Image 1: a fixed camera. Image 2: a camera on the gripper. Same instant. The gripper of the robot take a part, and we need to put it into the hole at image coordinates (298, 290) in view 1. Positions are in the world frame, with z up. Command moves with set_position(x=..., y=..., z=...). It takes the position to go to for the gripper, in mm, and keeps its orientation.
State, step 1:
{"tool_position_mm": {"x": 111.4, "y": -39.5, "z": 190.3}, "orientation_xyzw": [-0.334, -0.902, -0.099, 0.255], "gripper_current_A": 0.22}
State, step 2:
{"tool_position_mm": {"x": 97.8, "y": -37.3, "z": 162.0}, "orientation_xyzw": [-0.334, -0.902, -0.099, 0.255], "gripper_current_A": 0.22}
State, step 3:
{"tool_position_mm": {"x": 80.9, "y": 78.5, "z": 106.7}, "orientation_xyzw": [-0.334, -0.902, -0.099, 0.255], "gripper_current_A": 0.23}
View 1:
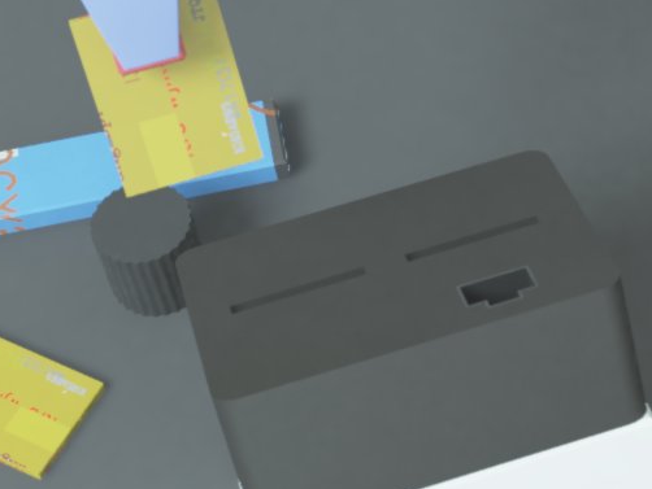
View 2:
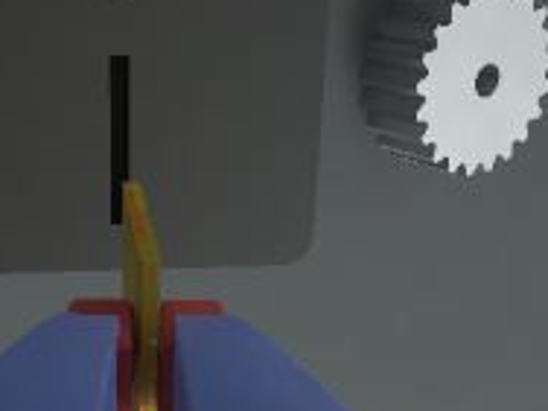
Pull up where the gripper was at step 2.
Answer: {"x": 97.8, "y": -37.3, "z": 162.0}
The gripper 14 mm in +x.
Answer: set_position(x=94.9, y=78.5, z=106.7)
